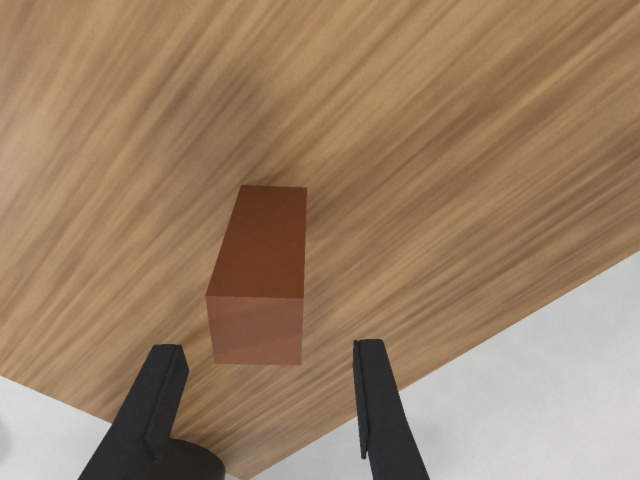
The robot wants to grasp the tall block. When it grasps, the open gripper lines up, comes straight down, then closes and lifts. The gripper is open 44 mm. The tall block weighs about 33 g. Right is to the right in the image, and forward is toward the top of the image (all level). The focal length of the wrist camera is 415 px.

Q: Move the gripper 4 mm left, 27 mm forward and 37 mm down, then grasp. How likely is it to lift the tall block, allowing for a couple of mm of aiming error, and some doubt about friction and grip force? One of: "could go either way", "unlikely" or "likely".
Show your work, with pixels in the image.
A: Open fingertips: [187, 199] and [334, 195]
Their height above the table: 27 mm
Way in: clear.
Between the pads: nothing. They close 4 mm to the side of it.
Answer: unlikely

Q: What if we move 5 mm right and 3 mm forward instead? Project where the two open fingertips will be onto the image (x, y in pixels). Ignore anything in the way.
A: [204, 348] and [374, 344]
